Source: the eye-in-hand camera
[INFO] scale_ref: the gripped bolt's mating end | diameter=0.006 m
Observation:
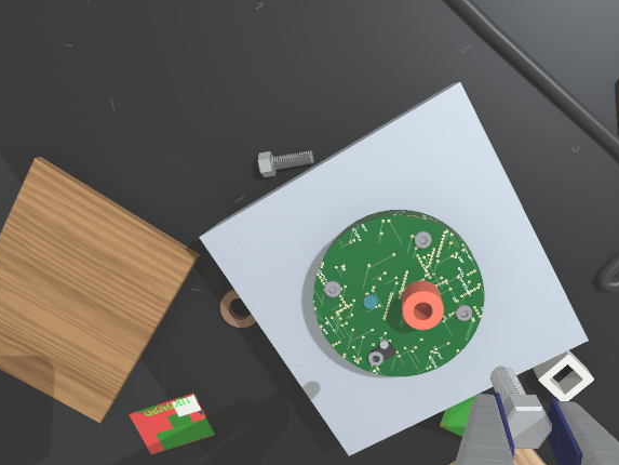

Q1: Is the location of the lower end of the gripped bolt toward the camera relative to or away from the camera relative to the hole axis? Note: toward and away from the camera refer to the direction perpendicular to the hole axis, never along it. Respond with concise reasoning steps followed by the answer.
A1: Tip at [502, 376], hole at [423, 311]
Gap along the axis ≈ 86.4 mm
Pushed straight in, it lands at [461, 270]
Its miss has a component of 30.8 px toward the camera
Scale that way ≈ 2.47 px/mm
Offset = 30.8 / 2.47 = 12.5 mm
Answer: toward
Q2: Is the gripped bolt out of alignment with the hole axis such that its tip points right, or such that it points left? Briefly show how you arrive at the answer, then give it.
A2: Tip at [502, 376]
20 mm back along its center line: [522, 420]
If it were straight, that would be at [520, 421]
The difference has a component of 3.1 px right
At about 5.01 px/mm, that's 3.1 / 5.01 = 0.6 mm
Its rear end leans asin(0.6 / 20) = 2° that way, so its tip points left
Answer: left
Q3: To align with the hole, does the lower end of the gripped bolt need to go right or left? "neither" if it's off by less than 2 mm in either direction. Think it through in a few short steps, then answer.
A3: Tip at [502, 376], hole at [423, 311]
Gap along the axis ≈ 86.4 mm
Pushed straight in, it lands at [461, 270]
Its miss has a component of 47.3 px right
Scale that way ≈ 2.63 px/mm
Offset = 47.3 / 2.63 = 18.0 mm
Answer: left
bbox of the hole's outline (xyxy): [413, 302, 432, 320]
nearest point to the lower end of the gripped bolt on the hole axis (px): [439, 436]
